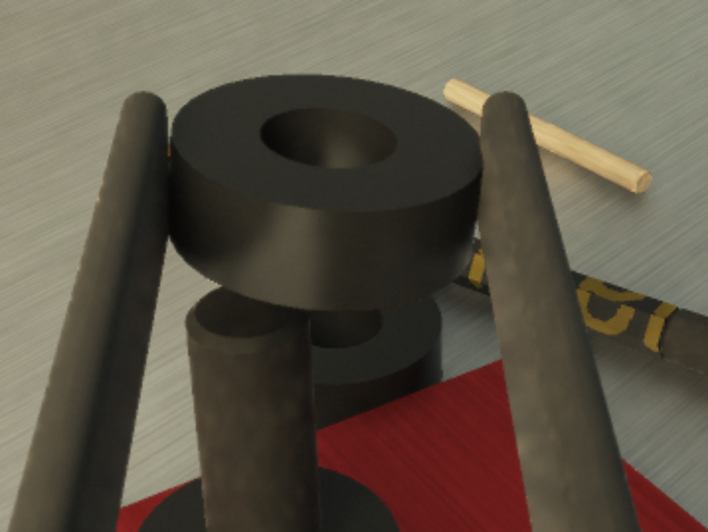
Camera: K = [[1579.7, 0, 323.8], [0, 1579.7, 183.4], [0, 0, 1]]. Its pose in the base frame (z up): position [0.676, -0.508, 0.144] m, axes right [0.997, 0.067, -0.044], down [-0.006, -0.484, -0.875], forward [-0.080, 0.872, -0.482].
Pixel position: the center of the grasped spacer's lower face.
x=320, y=232

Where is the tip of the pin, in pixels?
x=246, y=308

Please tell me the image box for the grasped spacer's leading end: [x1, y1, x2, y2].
[168, 164, 471, 313]

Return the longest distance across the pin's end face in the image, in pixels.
103 px

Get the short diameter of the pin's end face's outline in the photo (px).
56 px

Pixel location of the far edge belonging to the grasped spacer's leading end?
x=312, y=164

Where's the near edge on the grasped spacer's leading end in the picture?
x=329, y=313

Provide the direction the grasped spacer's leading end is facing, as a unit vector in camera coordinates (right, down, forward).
[-0.08, 0.89, 0.45]

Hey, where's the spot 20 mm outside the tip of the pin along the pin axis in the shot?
x=233, y=141

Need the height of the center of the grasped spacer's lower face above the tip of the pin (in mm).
8.7 mm

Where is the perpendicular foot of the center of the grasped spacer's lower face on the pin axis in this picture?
x=240, y=238

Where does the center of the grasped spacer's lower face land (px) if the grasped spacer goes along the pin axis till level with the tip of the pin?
x=323, y=302

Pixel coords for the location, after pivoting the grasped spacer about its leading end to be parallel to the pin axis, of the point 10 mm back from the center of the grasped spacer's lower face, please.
x=315, y=146

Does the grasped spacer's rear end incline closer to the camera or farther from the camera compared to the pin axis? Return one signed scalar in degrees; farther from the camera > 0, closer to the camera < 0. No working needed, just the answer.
1

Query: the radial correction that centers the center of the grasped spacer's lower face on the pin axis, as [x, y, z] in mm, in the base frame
[-8.1, -1.2, 0.0]

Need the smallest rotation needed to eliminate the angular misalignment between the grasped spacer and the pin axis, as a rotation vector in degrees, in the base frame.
[2, -7, 0]

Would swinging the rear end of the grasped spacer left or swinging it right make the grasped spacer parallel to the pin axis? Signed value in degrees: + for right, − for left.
-7

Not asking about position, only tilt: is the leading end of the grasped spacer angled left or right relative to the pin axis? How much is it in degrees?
left, 7°

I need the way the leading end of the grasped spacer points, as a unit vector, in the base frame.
[-0.12, -0.04, -0.99]
